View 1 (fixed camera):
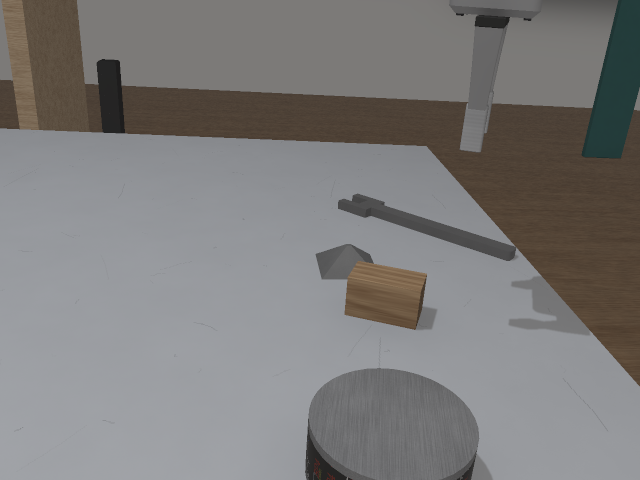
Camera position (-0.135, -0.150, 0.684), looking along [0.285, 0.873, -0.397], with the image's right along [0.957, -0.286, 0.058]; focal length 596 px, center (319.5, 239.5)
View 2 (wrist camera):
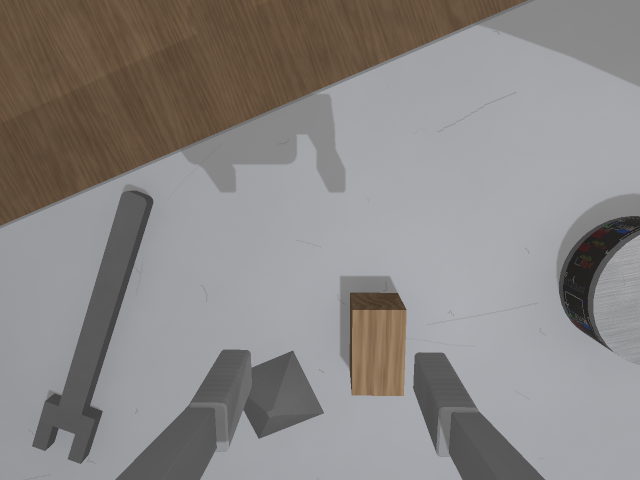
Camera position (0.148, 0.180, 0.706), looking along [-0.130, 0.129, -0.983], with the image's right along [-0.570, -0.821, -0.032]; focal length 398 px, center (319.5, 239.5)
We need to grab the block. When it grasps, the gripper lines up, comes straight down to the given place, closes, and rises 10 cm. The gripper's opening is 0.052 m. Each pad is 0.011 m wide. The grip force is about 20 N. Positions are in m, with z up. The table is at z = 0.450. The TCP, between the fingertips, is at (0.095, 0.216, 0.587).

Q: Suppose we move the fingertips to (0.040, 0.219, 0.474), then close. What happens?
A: It's held firmly, and lifts cleanly.

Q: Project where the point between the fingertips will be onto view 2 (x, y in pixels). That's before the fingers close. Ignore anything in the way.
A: (378, 349)

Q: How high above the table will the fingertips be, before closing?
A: 0.024 m

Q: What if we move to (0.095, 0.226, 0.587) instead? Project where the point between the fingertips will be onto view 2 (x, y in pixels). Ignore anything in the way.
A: (307, 385)

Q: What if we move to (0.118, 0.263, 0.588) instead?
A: (174, 389)

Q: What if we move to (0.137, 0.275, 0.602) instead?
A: (83, 390)

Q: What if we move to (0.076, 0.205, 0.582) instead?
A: (391, 388)
